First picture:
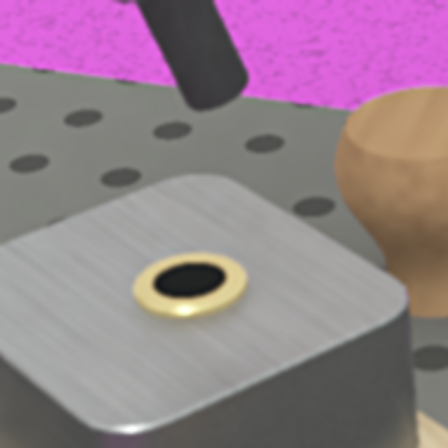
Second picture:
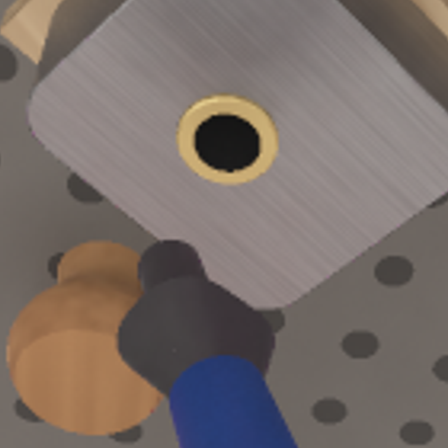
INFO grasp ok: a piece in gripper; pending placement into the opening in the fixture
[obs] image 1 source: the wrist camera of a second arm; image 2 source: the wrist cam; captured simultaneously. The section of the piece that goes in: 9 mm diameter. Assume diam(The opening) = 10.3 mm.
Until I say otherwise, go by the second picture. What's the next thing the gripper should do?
Swing the piece's rear end 16.1 deg left and 7.3 deg away from the camera, pivoting on its tip. Move the piece 6.2 mm right and 4.3 mm towards the camera. Then guide it straight in.
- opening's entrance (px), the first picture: (189, 280)
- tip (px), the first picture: (219, 91)
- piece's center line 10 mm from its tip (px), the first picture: (185, 23)
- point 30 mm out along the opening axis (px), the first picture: (156, 70)
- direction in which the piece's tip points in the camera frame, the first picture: [0.36, 0.68, 0.64]
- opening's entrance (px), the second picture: (227, 143)
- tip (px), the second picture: (168, 265)
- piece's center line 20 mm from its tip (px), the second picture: (199, 348)
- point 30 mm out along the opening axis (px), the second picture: (214, 268)
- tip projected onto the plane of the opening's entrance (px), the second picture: (183, 161)
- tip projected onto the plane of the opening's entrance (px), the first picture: (243, 267)
